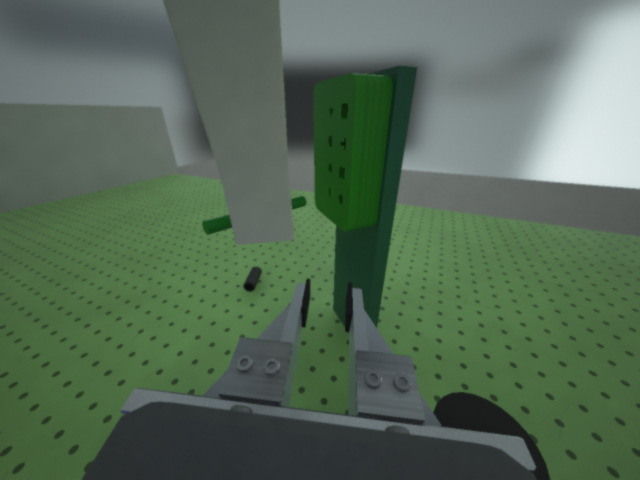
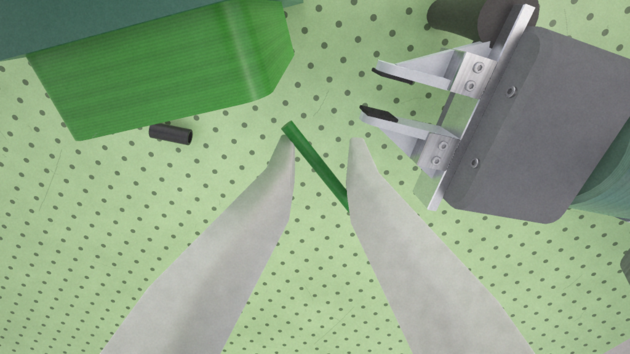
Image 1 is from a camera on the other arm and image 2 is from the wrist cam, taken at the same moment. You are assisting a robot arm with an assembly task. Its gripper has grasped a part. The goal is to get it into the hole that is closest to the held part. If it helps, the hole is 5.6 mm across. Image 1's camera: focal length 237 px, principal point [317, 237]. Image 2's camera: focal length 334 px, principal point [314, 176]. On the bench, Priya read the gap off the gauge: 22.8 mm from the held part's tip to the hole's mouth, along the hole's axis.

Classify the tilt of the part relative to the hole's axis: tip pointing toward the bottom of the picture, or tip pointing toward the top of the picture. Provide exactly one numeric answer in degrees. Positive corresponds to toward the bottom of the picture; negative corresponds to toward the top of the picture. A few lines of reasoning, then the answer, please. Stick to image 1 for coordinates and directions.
Tip at [302, 201]
50 mm back along its center line: [206, 228]
If it were straight, that would be at [196, 215]
The difference has a component of 12.6 px toward the bottom of the picture
At about 2.47 px/mm, that's 12.6 / 2.47 = 5.1 mm
Its tail end leans asin(5.1 / 50) = 6° that way, so its tip points toward the top of the picture
Final answer: -6
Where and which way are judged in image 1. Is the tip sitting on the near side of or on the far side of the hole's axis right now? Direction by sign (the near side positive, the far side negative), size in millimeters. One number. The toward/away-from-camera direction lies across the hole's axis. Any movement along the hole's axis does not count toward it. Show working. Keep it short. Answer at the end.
Image 1: tip at [302, 201], hole at [340, 199]
Image 2: tip at [286, 124], hole at [267, 65]
Let g be the gap along the axis, d the offset away from image 1's camera, and s the offset downward in image 1
s ≈ -1.8 mm
In image 1 it looks 19.4 mm out along the axis: 0.89 g + 0.45 d = 19.4
In image 2 it looks 0.9 mm across the axis (right is positive): -0.86 d + 0.51 s = 0.9
Solving: g = 22.9 mm, d = -2.1 mm
Final answer: 2.1
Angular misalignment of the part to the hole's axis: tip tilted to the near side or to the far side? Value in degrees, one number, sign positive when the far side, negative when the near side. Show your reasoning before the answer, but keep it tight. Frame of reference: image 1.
If it were straight, the part would be seen about 72° from end-on
It's seen about 49° from end-on
Its tail end leans 72 - 49 = 23° to the near side, so its tip points to the far side
Final answer: 23
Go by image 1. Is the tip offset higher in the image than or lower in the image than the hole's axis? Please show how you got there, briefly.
Tip at [302, 201], hole at [340, 199]
Gap along the axis ≈ 22.8 mm
Pushed straight in, it lands at [342, 195]
Its miss has a component of 3.3 px toward the top of the picture
Scale that way ≈ 1.83 px/mm
Offset = 3.3 / 1.83 = 1.8 mm
Final answer: Higher
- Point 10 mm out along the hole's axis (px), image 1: [324, 201]
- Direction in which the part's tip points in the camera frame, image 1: [0.69, -0.30, 0.66]
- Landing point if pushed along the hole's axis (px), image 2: [269, 65]
